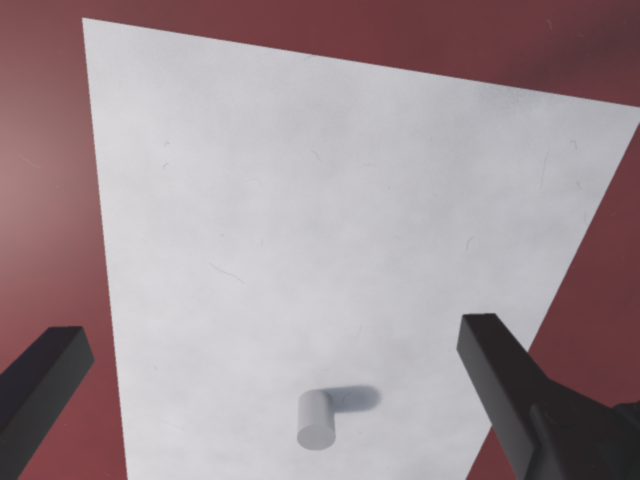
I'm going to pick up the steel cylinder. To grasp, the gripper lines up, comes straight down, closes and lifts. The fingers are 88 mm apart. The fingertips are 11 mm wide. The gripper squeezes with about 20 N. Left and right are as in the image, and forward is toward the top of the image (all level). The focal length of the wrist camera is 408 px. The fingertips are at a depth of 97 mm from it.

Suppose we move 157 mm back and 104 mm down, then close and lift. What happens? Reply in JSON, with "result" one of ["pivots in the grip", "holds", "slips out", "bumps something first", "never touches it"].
{"result": "holds"}

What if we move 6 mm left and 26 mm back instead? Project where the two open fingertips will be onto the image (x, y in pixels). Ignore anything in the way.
[91, 422] and [421, 410]

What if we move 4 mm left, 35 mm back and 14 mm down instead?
[125, 403] and [412, 393]

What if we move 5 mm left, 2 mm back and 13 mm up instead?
[38, 392] and [452, 379]

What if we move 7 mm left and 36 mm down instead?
[119, 266] and [398, 258]

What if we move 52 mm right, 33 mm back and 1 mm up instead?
[311, 435] and [628, 424]
